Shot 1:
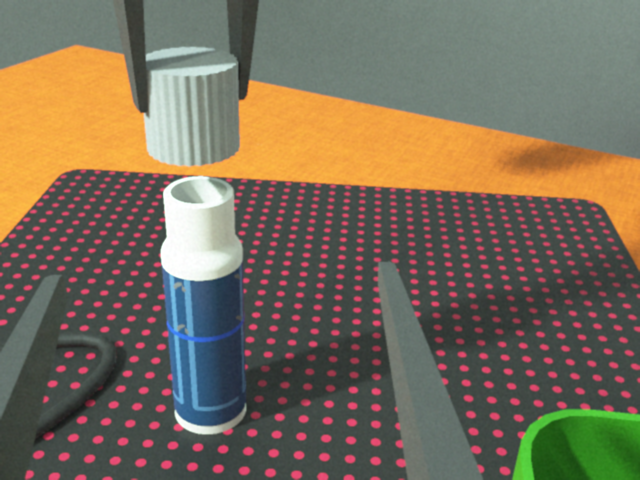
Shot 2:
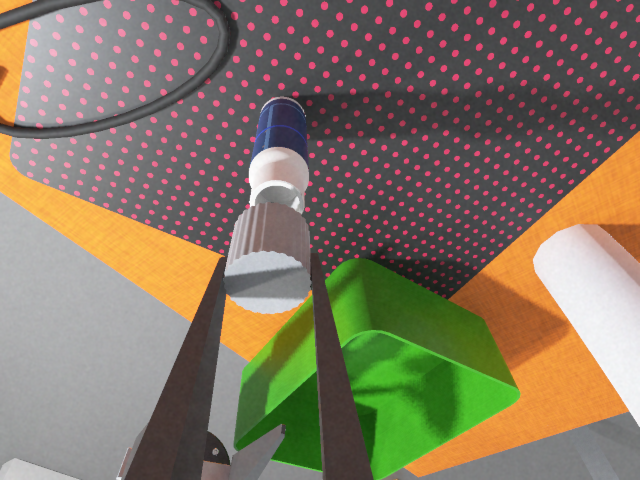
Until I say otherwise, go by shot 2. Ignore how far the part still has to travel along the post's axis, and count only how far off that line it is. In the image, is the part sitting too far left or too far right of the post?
Left
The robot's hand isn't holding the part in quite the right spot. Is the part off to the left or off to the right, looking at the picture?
It's off to the left.
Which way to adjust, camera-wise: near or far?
Near.
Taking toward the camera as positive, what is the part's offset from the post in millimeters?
-2.5 mm
